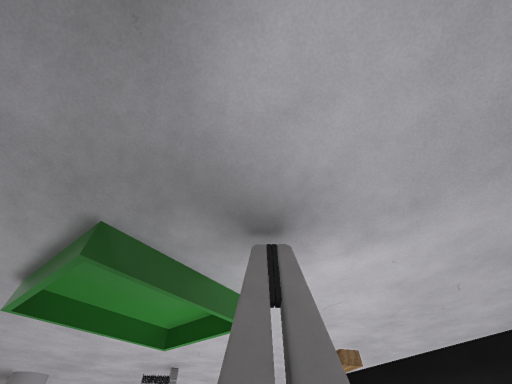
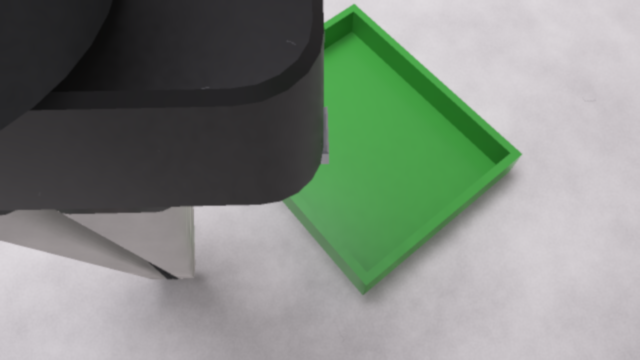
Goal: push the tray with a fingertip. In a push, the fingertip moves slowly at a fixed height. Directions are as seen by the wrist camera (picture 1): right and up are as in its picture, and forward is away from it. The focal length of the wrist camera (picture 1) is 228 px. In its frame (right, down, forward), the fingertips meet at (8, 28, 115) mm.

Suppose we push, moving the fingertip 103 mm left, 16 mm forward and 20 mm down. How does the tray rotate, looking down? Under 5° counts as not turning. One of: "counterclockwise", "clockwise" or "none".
counterclockwise

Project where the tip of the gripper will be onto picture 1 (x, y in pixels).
(91, 275)

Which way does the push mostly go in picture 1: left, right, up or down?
left
